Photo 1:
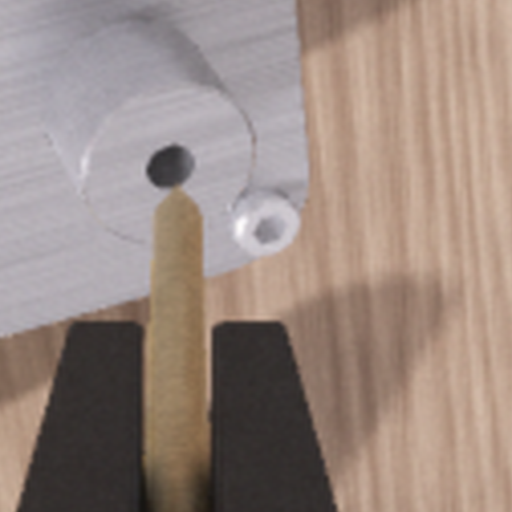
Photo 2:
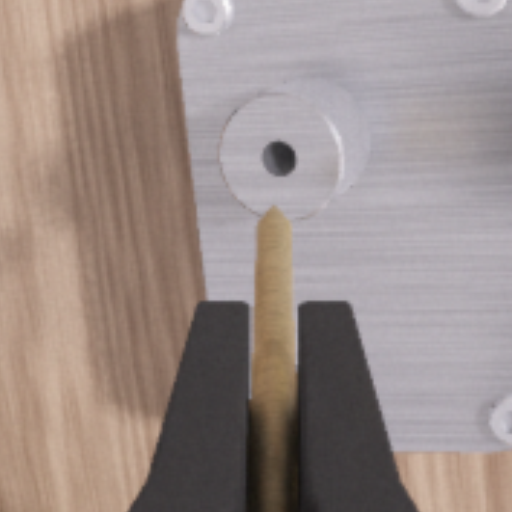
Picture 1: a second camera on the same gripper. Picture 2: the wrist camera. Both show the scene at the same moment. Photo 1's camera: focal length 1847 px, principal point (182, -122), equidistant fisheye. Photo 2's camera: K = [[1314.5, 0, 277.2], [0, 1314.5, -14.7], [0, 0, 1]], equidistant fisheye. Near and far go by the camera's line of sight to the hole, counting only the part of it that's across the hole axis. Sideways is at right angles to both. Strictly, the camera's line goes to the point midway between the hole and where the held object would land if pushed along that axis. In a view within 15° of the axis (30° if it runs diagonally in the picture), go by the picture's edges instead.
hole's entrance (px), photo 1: (170, 167)
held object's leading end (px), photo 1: (177, 188)
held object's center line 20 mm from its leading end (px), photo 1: (177, 301)
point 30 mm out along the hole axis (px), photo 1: (302, 372)
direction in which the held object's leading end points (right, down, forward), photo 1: [0.00, -0.25, 0.97]
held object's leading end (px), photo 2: (274, 207)
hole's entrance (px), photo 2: (279, 158)
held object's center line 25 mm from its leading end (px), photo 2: (273, 312)
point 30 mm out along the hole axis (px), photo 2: (181, 222)
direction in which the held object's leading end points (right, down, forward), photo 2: [0.00, -0.25, 0.97]
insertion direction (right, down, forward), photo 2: [0.32, -0.09, 0.94]
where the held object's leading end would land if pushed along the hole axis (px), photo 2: (297, 189)
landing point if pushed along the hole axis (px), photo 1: (144, 135)
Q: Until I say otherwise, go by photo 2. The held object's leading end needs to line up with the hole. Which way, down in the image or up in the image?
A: up
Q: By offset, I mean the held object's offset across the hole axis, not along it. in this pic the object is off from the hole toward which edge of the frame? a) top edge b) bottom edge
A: b
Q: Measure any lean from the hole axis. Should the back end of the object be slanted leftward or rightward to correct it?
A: It should be slanted leftward.
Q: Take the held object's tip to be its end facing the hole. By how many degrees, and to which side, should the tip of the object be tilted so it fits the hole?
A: 19° to the right
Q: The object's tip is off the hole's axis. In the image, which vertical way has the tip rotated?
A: Up
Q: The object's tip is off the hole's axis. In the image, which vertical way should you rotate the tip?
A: Down
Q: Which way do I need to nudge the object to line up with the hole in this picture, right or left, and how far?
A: Left, 2 mm
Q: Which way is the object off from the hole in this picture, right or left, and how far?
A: Right, 2 mm
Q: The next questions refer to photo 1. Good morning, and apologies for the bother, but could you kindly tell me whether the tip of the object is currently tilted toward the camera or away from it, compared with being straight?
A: Away
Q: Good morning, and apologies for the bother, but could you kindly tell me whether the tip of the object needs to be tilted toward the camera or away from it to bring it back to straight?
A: Toward
